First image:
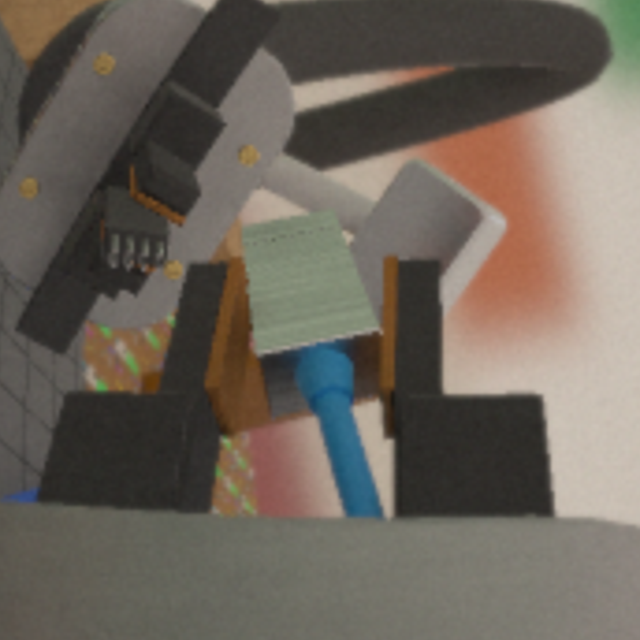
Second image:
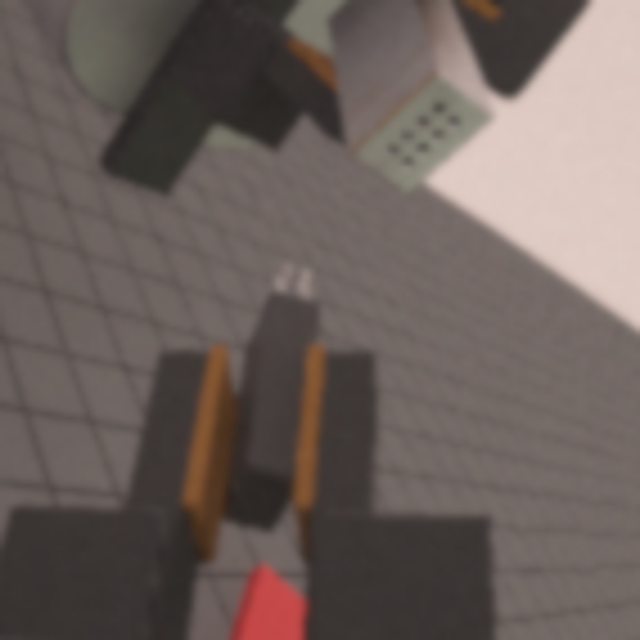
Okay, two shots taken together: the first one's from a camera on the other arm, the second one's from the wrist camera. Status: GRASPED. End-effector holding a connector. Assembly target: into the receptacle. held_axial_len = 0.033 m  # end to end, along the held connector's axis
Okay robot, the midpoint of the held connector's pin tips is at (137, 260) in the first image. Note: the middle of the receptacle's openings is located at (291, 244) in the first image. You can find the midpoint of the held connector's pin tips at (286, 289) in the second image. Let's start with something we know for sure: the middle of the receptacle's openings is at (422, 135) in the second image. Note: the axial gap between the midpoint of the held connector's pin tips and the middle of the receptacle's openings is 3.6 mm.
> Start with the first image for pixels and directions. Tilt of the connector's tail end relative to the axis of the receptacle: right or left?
Left
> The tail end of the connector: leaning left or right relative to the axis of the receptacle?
Left
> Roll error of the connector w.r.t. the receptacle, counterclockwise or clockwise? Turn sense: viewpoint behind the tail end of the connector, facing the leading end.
Counterclockwise
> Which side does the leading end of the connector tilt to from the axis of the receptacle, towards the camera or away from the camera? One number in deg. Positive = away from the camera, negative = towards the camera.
-5
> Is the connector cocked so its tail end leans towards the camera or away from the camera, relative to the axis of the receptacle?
Away
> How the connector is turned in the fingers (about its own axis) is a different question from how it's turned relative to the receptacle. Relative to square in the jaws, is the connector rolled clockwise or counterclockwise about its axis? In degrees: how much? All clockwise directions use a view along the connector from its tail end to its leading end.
Clockwise, 23°
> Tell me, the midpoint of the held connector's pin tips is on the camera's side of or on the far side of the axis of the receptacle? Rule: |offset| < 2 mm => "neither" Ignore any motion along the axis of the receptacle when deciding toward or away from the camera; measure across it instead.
Far side
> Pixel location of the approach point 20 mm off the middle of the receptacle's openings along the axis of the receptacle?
(281, 198)
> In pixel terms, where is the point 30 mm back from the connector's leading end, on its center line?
(133, 207)
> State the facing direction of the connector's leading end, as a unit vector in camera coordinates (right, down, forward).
[0.34, 0.36, -0.87]
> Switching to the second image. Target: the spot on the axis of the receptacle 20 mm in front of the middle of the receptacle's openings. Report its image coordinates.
(450, 239)
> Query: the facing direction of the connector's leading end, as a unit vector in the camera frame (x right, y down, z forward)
[0.03, -0.74, 0.67]
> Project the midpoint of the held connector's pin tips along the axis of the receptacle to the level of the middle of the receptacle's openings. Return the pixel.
(285, 271)
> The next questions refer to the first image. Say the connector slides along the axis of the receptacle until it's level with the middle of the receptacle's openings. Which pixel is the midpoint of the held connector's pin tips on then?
(135, 269)
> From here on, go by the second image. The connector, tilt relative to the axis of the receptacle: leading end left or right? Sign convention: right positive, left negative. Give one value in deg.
7
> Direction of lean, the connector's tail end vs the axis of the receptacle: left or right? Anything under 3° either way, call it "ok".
Left
